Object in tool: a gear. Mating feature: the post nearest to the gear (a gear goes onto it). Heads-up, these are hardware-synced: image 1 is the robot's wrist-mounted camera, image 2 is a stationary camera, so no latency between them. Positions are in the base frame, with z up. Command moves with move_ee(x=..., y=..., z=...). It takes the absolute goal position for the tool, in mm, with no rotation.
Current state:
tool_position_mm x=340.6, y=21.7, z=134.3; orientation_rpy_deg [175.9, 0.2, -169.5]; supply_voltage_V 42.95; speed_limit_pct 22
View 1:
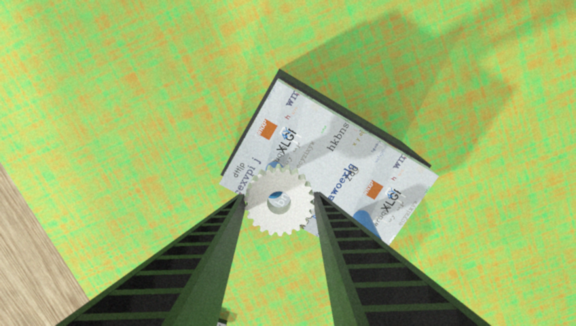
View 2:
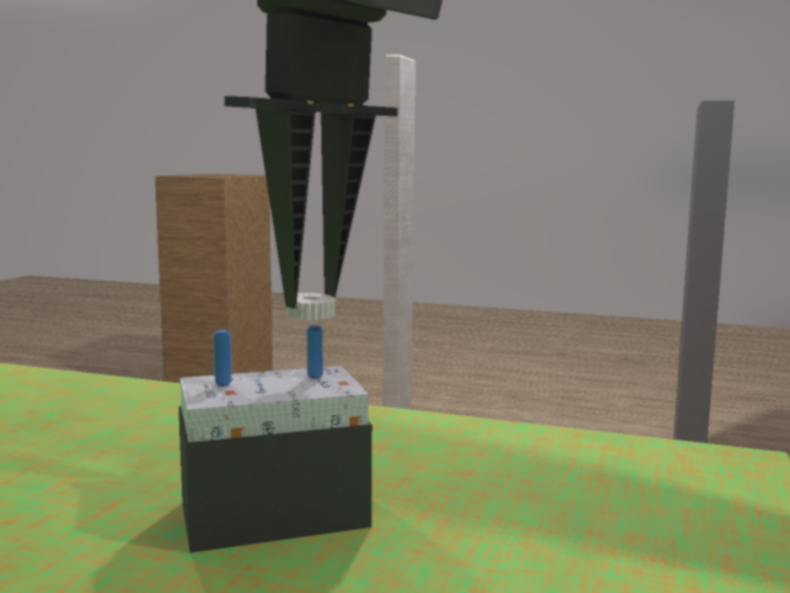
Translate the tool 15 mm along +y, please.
move_ee(x=340.6, y=36.7, z=134.3)
